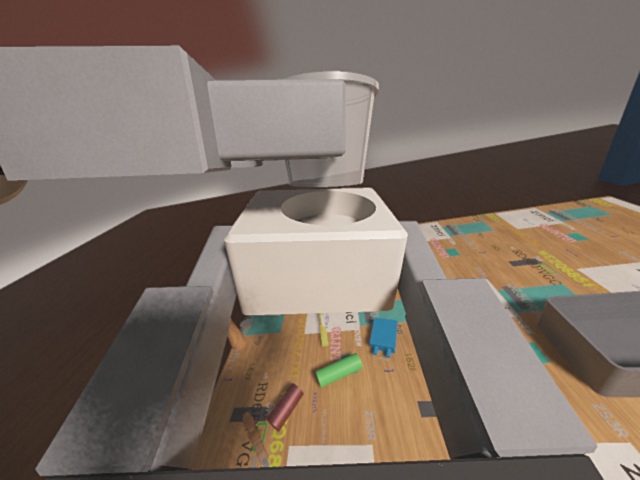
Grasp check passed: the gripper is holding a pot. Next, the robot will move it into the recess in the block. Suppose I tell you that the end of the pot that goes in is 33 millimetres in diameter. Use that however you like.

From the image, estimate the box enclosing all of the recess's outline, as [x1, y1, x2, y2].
[280, 191, 376, 225]
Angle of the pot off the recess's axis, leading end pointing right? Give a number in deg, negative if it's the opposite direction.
1
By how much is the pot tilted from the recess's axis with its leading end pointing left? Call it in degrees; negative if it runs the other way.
-1
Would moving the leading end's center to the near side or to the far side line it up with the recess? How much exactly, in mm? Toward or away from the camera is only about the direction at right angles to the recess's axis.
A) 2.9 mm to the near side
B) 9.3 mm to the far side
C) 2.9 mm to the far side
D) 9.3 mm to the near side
C
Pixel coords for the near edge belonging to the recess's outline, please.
(328, 225)
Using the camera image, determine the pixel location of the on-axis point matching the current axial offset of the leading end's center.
(328, 181)
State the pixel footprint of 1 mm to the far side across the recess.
0.7
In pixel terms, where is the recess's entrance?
(328, 205)
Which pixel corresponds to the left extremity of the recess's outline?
(281, 205)
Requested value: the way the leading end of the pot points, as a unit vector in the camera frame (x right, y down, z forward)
[0.03, 0.95, 0.32]
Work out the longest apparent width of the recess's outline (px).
95 px
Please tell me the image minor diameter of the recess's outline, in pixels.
34 px
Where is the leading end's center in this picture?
(325, 182)
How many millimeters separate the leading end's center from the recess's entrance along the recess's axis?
11.8 mm
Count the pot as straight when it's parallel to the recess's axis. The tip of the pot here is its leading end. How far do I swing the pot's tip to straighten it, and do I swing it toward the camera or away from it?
10°, away from the camera
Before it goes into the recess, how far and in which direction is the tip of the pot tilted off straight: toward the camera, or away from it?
10° toward the camera
